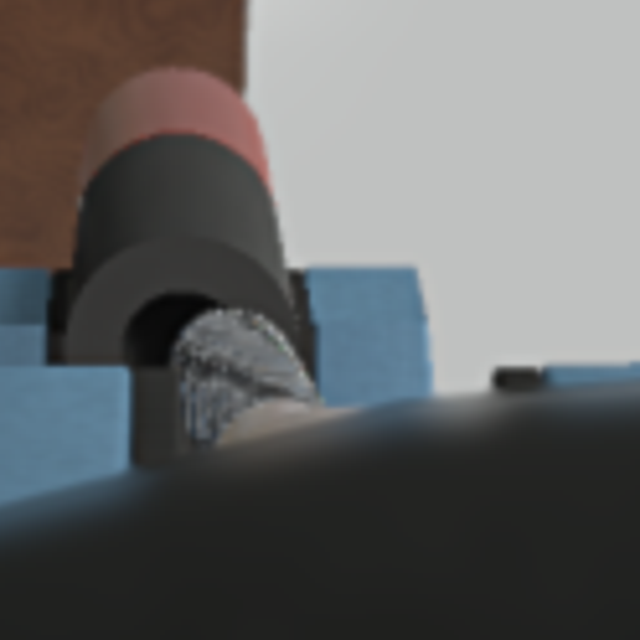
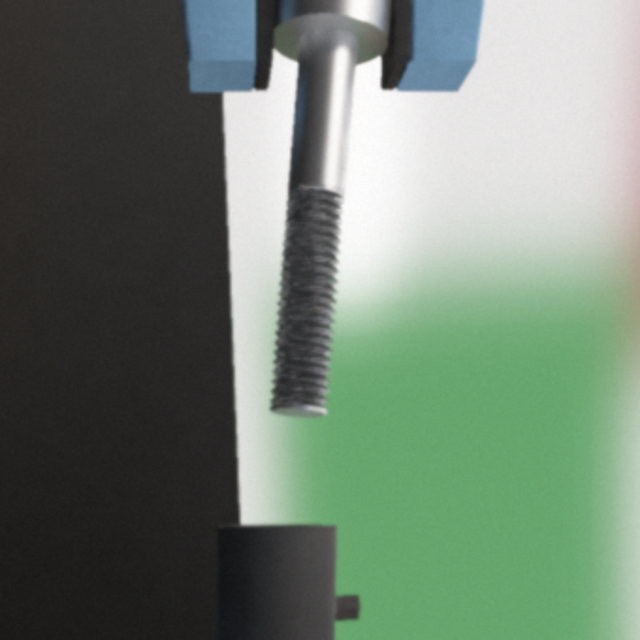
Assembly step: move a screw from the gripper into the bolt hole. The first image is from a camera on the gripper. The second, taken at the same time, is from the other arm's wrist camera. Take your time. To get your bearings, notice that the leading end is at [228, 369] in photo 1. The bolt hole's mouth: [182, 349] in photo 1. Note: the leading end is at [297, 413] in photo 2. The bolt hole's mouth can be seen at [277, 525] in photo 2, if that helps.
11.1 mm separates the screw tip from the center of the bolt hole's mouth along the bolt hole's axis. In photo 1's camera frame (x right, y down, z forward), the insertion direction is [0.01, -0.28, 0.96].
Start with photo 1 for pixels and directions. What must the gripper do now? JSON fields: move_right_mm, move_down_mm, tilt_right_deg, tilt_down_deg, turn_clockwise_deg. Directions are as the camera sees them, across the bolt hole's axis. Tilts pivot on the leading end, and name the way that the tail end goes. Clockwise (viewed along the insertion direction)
{"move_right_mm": -2.1, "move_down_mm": 2.1, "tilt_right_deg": -4, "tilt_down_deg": 4, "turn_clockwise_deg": 0}
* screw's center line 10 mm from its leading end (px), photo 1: [252, 413]
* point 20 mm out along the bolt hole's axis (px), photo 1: [187, 467]
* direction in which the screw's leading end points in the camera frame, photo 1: [-0.07, -0.21, 0.98]
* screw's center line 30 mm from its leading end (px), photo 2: [324, 101]
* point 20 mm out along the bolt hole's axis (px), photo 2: [279, 317]
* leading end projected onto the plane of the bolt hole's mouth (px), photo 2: [296, 525]
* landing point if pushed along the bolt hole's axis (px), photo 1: [223, 310]
